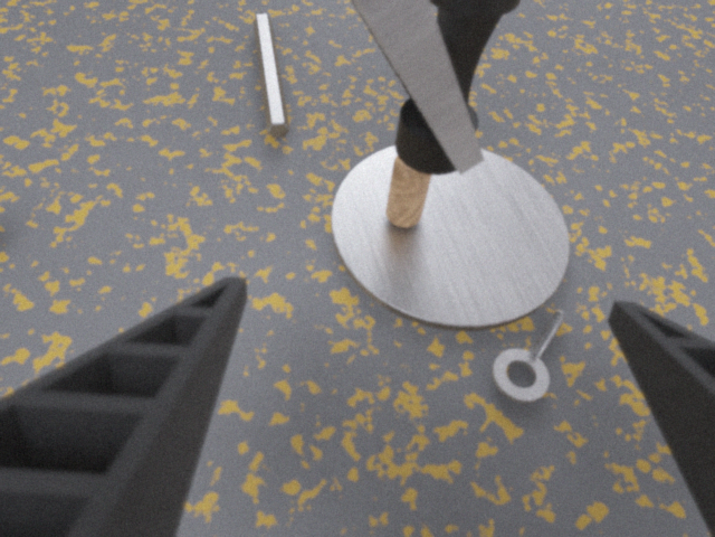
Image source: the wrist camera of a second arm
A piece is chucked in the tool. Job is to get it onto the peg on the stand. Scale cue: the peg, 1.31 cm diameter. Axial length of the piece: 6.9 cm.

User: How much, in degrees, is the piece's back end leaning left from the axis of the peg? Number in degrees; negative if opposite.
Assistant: 0
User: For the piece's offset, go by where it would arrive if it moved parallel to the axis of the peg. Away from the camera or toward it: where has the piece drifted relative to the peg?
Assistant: Toward it
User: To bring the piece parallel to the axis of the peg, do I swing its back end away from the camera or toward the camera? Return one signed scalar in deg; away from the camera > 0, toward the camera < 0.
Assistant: 0
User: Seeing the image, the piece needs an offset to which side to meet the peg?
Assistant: The left
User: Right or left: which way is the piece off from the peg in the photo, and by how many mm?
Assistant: Right, 4.2 mm
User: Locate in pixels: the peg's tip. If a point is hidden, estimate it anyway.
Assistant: (414, 160)
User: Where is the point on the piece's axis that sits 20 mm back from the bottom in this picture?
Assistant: (445, 89)
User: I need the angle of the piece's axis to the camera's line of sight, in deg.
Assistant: 49
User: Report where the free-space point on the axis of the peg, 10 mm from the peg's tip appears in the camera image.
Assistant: (419, 135)
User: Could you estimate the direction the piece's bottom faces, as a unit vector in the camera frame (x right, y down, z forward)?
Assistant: [-0.06, 0.59, 0.81]
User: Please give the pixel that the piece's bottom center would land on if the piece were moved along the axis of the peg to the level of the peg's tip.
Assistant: (422, 189)
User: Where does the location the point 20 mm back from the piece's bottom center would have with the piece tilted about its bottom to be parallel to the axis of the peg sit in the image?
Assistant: (445, 89)
